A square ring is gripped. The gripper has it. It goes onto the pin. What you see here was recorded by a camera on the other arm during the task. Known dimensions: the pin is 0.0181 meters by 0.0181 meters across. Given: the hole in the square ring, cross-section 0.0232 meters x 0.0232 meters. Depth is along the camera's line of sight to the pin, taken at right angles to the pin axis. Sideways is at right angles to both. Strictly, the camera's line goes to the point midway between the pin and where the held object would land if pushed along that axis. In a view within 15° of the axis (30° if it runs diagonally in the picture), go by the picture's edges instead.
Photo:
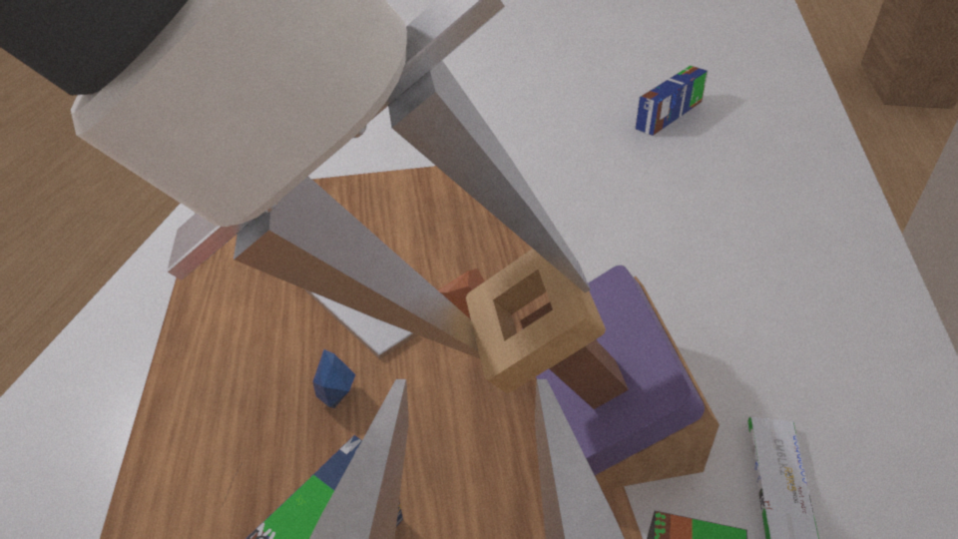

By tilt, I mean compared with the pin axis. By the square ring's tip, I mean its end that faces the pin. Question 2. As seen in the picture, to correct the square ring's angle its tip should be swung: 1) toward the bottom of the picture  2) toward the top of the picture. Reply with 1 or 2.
1

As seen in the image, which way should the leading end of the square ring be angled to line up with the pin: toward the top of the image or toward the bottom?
bottom

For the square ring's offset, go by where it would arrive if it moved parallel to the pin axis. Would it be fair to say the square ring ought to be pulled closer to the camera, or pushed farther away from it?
pulled

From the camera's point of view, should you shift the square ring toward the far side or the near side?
The near side
